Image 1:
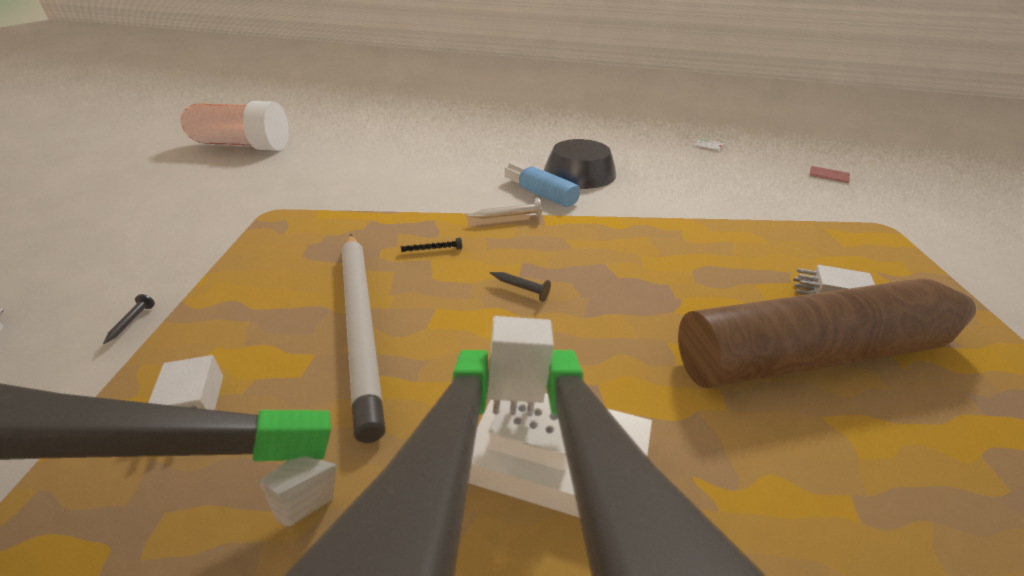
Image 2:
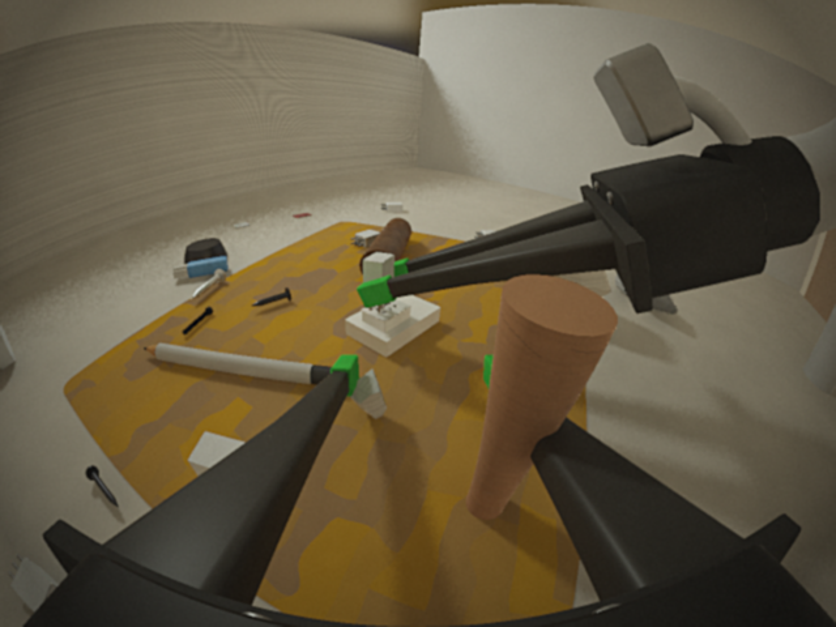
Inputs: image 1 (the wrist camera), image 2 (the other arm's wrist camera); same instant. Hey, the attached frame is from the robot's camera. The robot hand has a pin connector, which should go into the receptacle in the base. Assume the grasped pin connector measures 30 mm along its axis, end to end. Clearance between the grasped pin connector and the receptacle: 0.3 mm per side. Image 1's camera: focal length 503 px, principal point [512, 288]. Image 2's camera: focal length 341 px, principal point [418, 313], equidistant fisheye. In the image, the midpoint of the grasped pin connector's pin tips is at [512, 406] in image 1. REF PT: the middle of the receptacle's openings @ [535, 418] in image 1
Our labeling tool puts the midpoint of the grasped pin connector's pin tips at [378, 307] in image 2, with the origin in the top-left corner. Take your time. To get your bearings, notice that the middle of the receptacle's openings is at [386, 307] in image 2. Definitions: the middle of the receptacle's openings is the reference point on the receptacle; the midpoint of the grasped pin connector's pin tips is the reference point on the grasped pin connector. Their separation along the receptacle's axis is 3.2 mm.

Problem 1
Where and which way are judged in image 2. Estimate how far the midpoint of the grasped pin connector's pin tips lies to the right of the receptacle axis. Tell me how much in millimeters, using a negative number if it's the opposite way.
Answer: -4.6

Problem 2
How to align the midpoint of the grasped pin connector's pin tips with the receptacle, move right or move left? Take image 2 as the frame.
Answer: right

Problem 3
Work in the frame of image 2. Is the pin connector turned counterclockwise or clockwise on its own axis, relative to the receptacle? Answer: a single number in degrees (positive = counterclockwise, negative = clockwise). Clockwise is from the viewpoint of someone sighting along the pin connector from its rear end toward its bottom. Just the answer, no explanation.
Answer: 18

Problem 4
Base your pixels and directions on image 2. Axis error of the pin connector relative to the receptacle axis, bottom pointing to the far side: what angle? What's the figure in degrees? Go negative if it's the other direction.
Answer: -5

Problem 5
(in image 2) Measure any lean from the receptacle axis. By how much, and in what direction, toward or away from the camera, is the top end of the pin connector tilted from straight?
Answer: 5° away from the camera

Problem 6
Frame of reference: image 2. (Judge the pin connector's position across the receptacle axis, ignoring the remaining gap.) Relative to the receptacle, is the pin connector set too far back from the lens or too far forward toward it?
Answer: Too far forward toward the lens, 5.7 mm.

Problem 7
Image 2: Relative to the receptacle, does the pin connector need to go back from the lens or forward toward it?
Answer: Back from the lens, 5.7 mm.

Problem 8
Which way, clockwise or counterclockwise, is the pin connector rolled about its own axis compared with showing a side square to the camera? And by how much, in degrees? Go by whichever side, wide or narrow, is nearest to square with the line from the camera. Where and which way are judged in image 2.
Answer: Can't tell exactly from this view: probably between 50° clockwise and 21° clockwise. A closer look or another angle would help.

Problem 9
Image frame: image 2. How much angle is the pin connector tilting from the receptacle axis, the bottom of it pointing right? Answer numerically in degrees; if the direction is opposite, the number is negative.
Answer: 0
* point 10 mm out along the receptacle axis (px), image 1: [536, 396]
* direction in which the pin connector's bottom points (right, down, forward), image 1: [-0.09, 0.82, 0.56]
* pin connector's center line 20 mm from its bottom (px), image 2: [378, 274]
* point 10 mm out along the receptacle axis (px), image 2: [386, 292]
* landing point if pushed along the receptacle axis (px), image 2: [378, 312]
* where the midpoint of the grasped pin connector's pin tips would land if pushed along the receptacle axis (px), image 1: [512, 413]

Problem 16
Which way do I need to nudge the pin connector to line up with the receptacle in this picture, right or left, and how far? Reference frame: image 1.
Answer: Right, 7.1 mm
